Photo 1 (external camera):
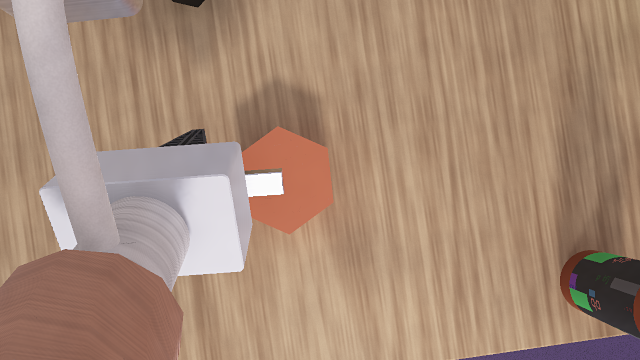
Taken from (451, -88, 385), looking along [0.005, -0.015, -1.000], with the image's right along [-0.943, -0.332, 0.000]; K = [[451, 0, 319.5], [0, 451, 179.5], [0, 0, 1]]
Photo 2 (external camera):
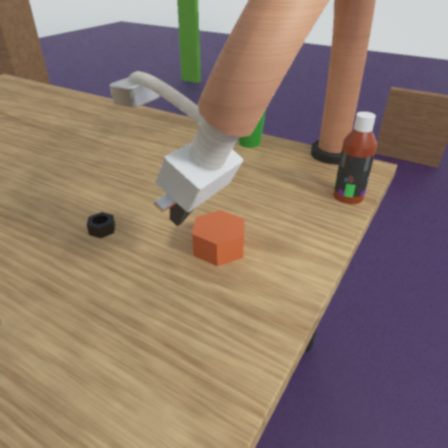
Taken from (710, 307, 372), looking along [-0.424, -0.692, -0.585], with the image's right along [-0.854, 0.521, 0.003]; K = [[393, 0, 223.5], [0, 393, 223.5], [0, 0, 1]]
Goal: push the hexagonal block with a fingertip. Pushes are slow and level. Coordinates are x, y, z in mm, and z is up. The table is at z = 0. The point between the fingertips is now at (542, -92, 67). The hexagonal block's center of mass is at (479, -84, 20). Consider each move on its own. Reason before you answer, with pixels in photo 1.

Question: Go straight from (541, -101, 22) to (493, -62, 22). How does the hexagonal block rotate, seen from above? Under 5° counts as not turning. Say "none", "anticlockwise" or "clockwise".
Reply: Center of mass: (285, 180)
Path: (219, 135) to (259, 201)
Looking along the push, its line passes 27 mm right of the center of mass.
Pushing on the right turns it counterclockwise.
Answer: anticlockwise

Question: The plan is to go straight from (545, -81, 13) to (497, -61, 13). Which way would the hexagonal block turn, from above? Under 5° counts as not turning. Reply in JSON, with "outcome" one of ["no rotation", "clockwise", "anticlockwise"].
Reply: Center of mass: (285, 180)
Path: (209, 158) to (256, 199)
Looking along the push, its line passes 28 mm right of the center of mass.
Pushing on the right turns it counterclockwise.
Answer: {"outcome": "anticlockwise"}

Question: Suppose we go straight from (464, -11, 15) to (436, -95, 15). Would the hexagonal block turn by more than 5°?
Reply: Center of mass: (285, 180)
Path: (273, 270) to (339, 186)
Looking along the push, its line passes 37 mm right of the center of mass.
Pushing on the right turns it counterclockwise.
Answer: Yes.

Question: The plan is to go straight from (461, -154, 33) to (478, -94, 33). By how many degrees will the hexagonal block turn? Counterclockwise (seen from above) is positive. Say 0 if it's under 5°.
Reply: Center of mass: (285, 180)
Path: (335, 104) to (290, 169)
Looking along the push, its line passes 1 mm right of the center of mass.
That leaves almost no lever to turn it.
Answer: 0

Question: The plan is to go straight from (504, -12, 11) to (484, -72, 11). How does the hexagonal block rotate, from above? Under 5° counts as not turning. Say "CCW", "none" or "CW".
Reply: Center of mass: (285, 180)
Path: (228, 253) to (275, 192)
Looking along the push, its line passes 1 mm left of the center of mass.
That leaves almost no lever to turn it.
Answer: none
